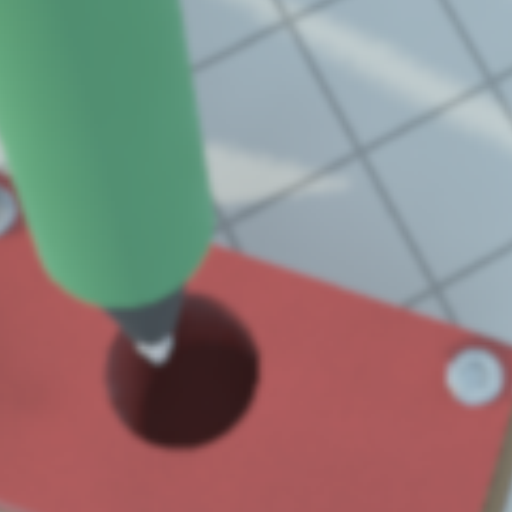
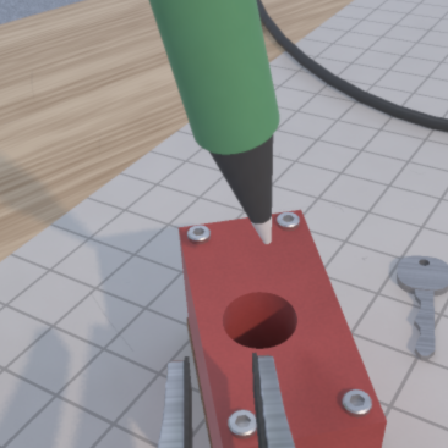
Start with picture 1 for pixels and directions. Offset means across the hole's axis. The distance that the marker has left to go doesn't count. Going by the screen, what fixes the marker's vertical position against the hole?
Bring it higher
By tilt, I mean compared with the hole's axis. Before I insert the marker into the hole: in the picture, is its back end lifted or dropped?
Lifted
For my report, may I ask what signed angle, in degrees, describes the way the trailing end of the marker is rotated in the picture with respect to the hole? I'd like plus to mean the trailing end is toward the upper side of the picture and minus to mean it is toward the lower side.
+12°
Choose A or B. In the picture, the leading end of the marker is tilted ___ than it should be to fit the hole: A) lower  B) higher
A
